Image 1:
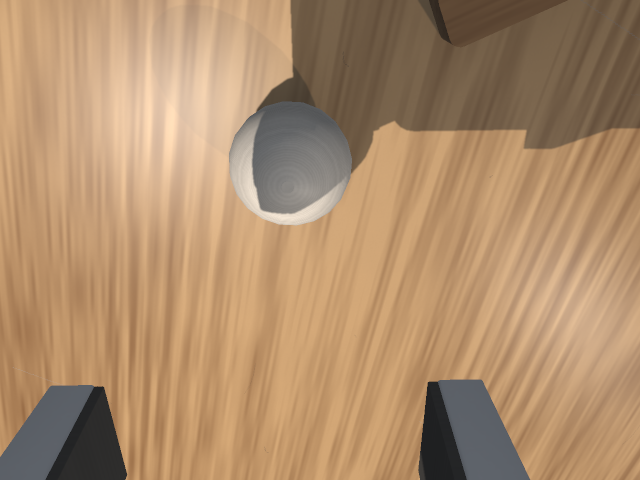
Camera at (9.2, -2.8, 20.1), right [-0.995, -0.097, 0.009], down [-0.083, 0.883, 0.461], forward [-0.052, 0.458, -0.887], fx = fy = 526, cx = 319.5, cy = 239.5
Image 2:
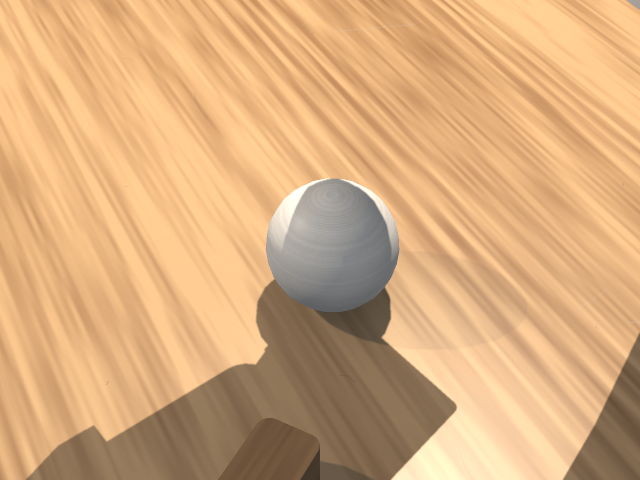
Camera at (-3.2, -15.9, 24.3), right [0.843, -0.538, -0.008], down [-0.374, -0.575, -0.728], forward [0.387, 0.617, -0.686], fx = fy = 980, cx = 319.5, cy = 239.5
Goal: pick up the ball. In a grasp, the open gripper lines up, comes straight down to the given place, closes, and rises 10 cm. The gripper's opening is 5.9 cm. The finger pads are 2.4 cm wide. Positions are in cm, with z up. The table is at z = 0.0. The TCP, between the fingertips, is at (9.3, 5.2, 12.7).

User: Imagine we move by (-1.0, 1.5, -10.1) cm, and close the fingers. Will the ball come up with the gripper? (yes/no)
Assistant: no

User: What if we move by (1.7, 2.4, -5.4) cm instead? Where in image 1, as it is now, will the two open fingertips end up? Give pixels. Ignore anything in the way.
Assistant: (125, 344) and (319, 341)

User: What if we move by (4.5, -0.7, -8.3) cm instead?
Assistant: (58, 204) and (242, 201)

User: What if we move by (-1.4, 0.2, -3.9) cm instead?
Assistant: (220, 324) and (445, 321)

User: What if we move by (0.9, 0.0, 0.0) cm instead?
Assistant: (69, 428) and (376, 424)

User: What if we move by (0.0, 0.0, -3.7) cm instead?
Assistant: (165, 318) and (396, 314)

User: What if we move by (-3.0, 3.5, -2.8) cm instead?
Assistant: (271, 451) and (487, 448)
